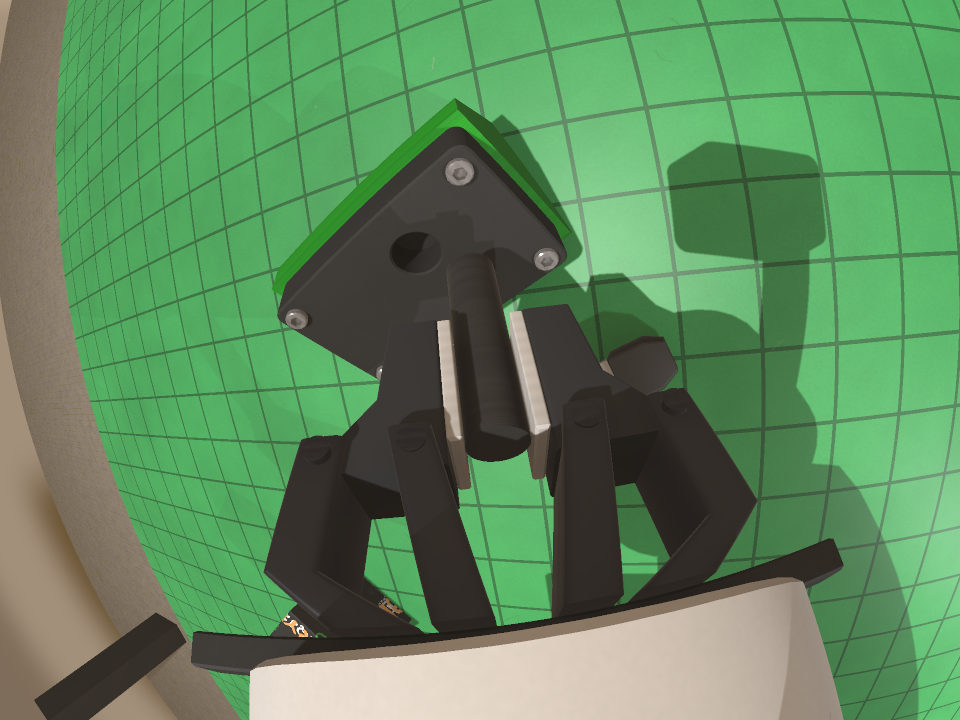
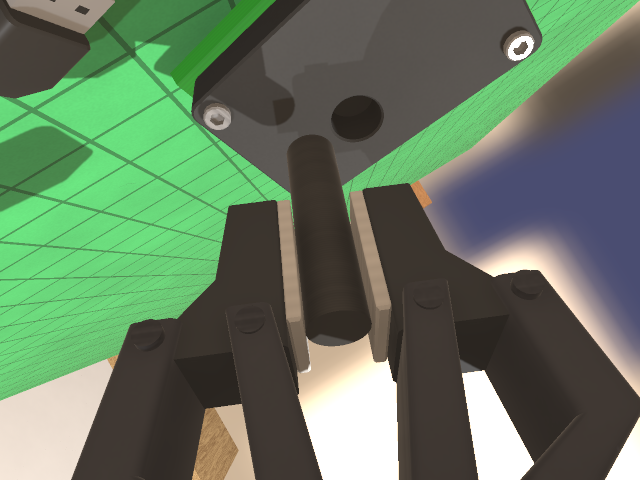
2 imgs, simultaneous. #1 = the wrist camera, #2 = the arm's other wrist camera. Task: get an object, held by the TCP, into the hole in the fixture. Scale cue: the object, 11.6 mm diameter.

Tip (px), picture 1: (470, 271)
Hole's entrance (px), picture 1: (416, 254)
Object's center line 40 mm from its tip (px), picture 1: (491, 404)
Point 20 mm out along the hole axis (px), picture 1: (417, 304)
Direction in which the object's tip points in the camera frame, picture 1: [-0.11, -0.74, 0.66]
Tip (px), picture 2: (310, 154)
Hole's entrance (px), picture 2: (356, 119)
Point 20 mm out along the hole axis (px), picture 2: (370, 169)
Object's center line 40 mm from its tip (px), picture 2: (332, 288)
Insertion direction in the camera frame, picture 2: [-0.11, -0.74, 0.66]
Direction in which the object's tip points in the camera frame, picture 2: [-0.11, -0.74, 0.66]
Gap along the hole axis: 11 mm
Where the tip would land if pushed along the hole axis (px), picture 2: (306, 127)
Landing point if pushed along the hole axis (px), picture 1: (466, 246)
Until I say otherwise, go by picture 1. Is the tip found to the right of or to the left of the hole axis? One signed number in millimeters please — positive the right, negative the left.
13
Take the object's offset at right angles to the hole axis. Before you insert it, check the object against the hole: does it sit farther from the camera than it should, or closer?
Closer
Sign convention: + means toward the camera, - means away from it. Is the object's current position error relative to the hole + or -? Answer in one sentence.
The error is +.
